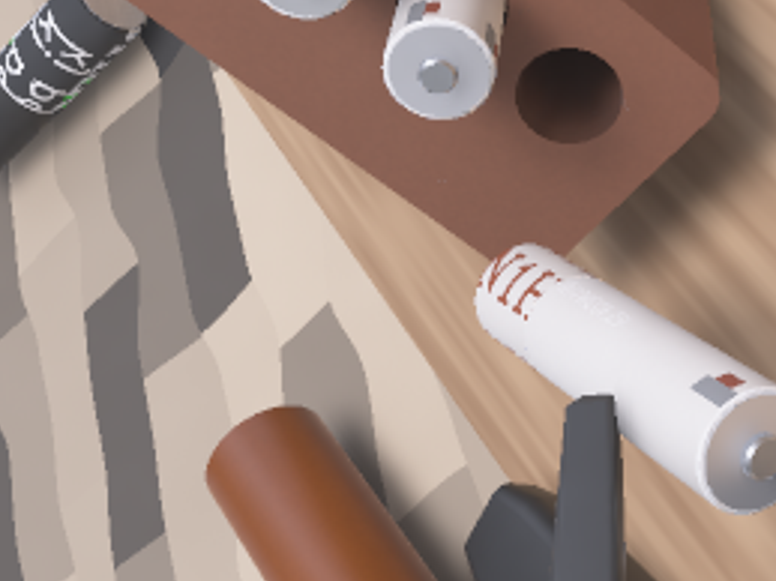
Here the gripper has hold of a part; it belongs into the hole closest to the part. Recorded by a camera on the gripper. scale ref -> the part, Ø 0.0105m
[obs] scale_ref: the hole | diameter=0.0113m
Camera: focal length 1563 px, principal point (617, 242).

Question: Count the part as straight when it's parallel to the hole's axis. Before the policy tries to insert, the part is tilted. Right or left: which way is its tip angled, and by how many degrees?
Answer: Left, 25.9 degrees
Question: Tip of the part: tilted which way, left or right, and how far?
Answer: 25.9° to the left
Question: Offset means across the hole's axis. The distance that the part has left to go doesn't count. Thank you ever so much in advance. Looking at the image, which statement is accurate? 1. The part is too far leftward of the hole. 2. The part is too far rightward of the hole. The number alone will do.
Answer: 1
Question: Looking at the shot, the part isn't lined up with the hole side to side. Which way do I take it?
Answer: Right
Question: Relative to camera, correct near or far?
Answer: Near
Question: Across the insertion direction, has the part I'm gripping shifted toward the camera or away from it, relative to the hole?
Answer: It has shifted away from the camera.
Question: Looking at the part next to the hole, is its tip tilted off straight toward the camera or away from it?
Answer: Its tip is tilted off away from the camera.
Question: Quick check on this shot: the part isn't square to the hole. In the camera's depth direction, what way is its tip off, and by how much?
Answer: Away from the camera, 19.2°
